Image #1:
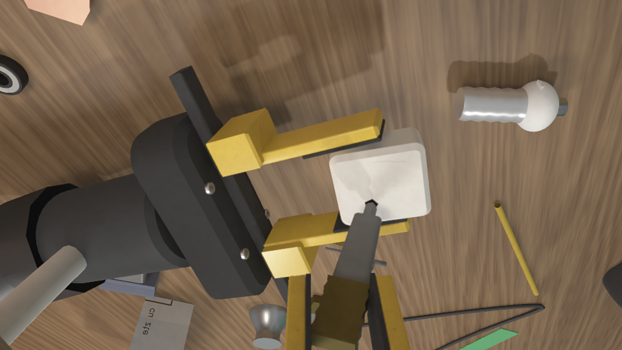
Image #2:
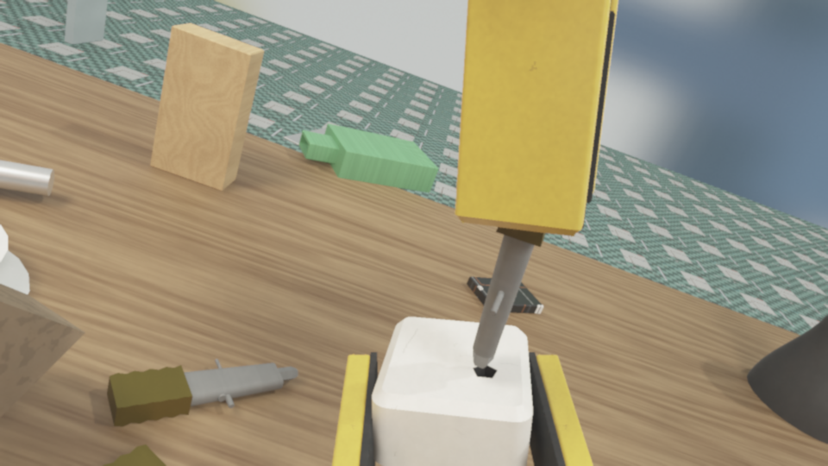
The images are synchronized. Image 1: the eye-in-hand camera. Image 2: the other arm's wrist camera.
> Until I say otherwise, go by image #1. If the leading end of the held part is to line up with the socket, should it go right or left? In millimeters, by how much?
0 mm

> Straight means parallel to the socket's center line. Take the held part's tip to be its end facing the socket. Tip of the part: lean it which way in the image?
Left

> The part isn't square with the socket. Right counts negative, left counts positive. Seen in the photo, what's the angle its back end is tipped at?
14°

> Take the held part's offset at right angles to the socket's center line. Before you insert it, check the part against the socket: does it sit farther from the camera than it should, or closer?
Closer

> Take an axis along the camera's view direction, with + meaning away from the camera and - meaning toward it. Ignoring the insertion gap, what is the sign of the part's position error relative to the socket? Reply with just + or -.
-

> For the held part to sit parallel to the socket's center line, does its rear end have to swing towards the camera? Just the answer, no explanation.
yes

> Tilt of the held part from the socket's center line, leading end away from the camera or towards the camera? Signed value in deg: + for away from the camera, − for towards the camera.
-11

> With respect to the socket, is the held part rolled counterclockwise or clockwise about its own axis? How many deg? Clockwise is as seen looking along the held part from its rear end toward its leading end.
12° clockwise

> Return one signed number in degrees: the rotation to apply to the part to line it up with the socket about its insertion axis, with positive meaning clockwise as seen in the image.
-12

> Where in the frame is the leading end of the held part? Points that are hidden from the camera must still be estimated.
[371, 205]

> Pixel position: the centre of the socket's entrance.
[371, 204]

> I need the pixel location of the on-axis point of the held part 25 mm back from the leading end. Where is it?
[357, 257]

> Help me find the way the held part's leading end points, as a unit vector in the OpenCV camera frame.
[0.29, -0.64, 0.71]

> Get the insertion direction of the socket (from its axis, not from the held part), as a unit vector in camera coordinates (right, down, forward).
[0.08, -0.48, 0.87]

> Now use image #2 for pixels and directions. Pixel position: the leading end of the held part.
[480, 362]

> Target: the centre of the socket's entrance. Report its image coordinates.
[484, 371]

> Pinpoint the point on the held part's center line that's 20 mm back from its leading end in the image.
[503, 291]

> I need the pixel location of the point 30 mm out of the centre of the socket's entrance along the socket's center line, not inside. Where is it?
[495, 235]

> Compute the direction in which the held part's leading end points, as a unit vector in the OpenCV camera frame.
[-0.14, 0.79, 0.59]

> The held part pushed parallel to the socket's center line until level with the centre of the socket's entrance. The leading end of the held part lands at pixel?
[479, 370]

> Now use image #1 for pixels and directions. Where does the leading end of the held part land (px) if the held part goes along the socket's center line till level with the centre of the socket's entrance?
[371, 202]

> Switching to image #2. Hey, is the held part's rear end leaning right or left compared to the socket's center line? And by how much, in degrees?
9° right
